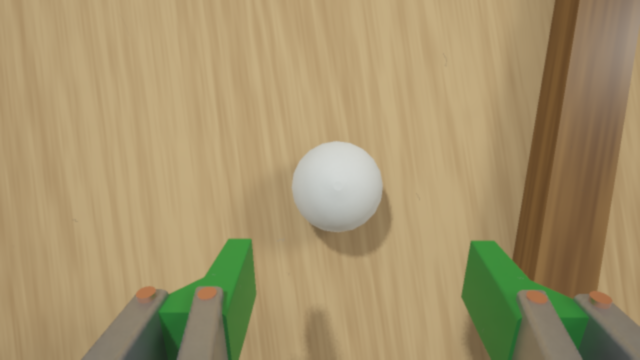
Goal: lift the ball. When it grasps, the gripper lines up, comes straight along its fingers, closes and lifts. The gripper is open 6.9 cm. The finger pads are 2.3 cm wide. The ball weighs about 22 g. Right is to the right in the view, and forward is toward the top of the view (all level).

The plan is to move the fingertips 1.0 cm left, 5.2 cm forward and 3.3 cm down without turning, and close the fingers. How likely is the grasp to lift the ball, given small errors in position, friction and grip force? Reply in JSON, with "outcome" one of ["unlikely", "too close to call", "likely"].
{"outcome": "unlikely"}

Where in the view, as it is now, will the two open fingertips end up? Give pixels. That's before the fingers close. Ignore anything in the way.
(246, 127) and (411, 127)

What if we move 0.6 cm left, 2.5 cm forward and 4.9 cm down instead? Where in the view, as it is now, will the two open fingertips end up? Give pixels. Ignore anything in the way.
(262, 192) and (414, 193)

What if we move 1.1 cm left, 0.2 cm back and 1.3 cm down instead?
(231, 267) and (422, 269)
